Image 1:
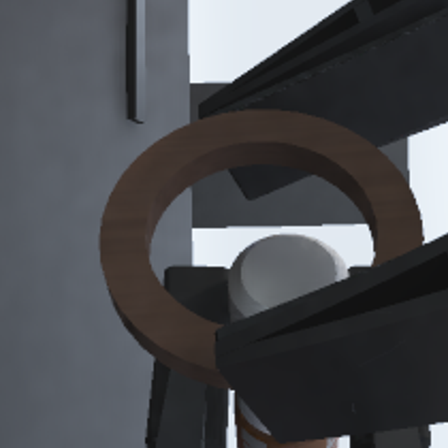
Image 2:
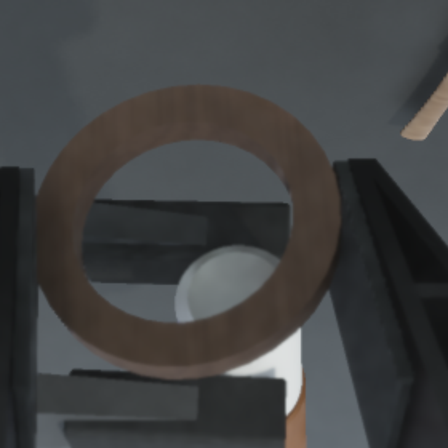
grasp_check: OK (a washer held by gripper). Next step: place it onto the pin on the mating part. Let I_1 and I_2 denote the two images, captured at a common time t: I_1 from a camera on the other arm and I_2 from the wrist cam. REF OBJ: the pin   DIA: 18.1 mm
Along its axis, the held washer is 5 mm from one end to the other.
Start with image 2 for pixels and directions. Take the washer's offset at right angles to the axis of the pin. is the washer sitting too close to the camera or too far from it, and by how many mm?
too far from the camera, 4.7 mm

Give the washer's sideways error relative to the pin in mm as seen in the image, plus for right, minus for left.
-5.3 mm

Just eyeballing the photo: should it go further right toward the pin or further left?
It should go further right.

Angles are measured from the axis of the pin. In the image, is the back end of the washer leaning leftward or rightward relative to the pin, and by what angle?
Leftward, 5°

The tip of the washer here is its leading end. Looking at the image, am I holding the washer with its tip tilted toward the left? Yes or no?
No

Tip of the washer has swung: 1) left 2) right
2
